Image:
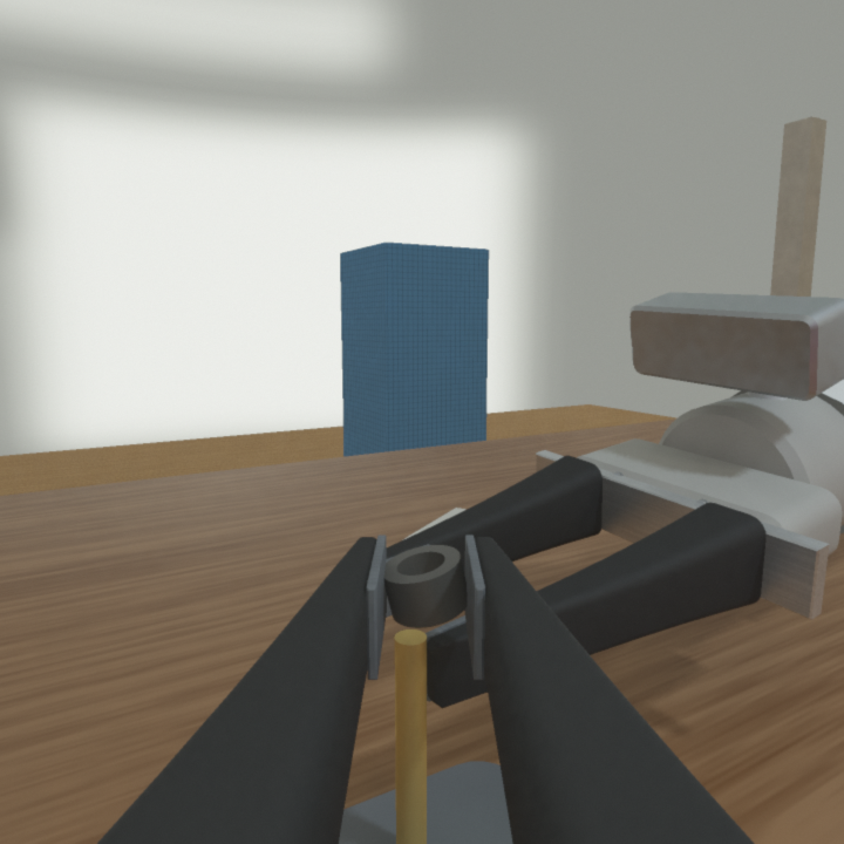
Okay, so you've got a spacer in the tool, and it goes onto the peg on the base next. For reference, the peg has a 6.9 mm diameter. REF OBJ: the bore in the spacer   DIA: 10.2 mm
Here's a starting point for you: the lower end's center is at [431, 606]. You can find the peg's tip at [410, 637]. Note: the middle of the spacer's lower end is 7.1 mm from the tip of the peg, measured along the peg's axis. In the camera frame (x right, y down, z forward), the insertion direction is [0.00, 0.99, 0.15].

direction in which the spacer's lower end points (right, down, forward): [0.21, 0.95, 0.21]
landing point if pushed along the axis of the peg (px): [430, 638]
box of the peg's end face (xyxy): [394, 629, 426, 645]
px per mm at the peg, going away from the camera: 2.3
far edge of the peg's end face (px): [410, 629]
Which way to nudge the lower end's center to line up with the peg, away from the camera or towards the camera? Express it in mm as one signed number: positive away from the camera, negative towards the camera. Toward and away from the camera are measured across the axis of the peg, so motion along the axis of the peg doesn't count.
0
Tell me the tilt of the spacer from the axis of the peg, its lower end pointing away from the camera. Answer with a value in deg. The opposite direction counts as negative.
4
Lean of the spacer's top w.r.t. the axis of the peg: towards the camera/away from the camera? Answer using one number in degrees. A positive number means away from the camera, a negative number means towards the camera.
-4
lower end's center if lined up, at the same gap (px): [410, 605]
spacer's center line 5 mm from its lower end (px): [425, 584]
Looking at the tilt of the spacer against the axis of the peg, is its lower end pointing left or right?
right
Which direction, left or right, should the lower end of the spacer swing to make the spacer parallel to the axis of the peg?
left
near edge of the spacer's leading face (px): [432, 627]
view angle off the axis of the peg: 62°
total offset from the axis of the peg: 4 mm
